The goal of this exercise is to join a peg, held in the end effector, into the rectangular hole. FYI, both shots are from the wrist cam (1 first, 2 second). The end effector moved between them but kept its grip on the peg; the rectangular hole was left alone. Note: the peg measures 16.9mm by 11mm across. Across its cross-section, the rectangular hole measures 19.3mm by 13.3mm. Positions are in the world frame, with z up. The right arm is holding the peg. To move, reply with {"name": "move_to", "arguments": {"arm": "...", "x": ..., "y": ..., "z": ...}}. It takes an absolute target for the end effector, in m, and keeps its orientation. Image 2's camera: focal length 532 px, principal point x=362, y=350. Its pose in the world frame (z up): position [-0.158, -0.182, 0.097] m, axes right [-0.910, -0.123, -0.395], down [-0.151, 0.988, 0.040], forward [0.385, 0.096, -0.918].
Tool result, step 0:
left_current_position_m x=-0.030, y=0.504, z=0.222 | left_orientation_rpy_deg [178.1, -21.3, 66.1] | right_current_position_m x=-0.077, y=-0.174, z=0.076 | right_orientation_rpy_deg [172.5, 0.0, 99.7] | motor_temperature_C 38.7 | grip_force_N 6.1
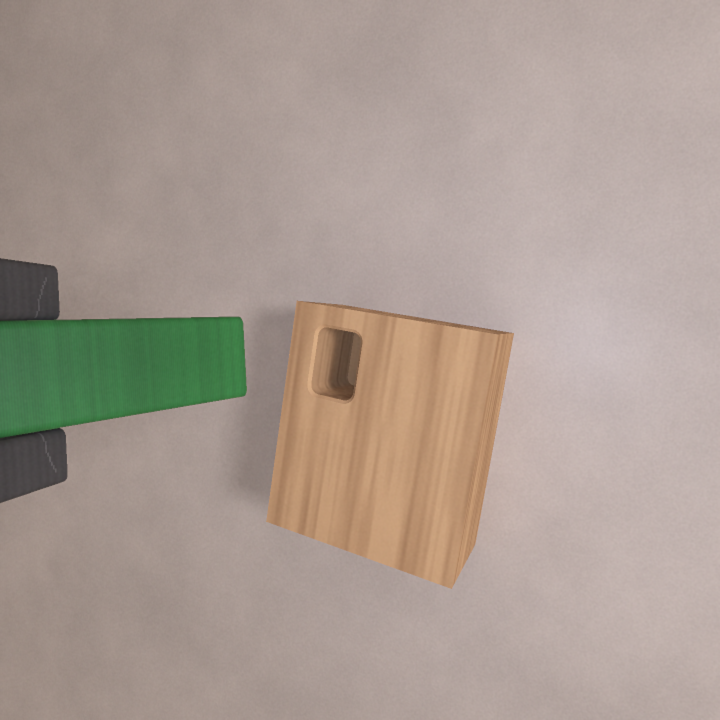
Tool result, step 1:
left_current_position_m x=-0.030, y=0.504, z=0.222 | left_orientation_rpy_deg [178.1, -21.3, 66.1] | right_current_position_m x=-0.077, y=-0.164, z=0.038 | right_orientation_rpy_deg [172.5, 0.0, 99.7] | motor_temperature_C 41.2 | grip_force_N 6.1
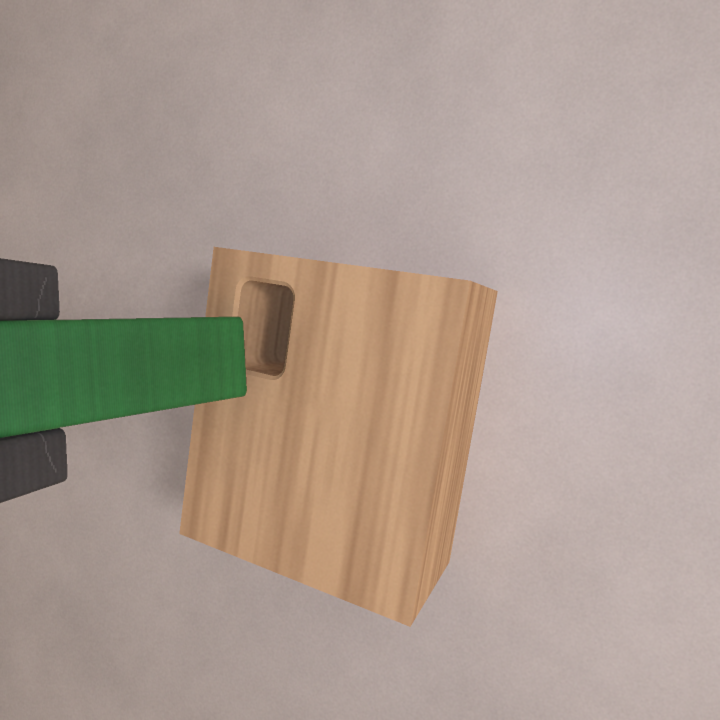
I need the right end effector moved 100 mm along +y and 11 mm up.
{"name": "move_to", "arguments": {"arm": "right", "x": -0.077, "y": -0.064, "z": 0.049}}
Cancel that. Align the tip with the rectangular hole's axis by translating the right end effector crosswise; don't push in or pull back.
{"name": "move_to", "arguments": {"arm": "right", "x": -0.083, "y": -0.171, "z": 0.038}}
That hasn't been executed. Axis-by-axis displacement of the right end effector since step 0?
x=0.000, y=0.010, z=-0.038
